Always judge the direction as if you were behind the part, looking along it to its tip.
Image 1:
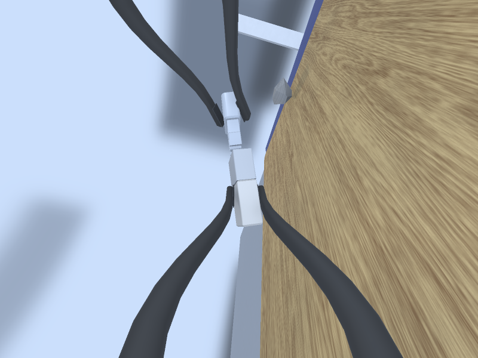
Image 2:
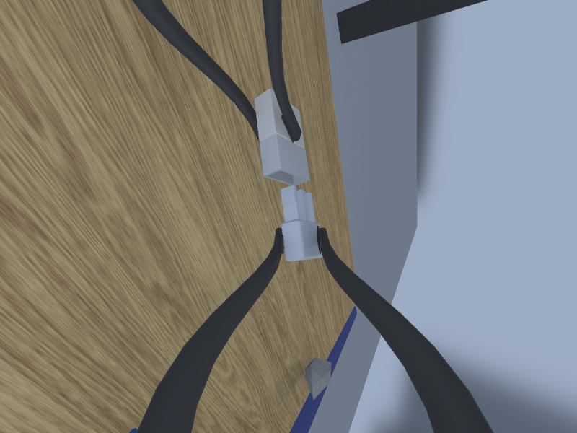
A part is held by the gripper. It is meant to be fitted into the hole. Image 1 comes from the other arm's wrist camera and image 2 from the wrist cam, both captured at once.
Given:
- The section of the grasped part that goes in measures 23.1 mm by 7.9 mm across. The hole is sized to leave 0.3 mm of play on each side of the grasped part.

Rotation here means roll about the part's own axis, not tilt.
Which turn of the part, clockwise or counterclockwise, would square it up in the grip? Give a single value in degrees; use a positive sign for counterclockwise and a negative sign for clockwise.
-29

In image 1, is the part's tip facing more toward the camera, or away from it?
Toward
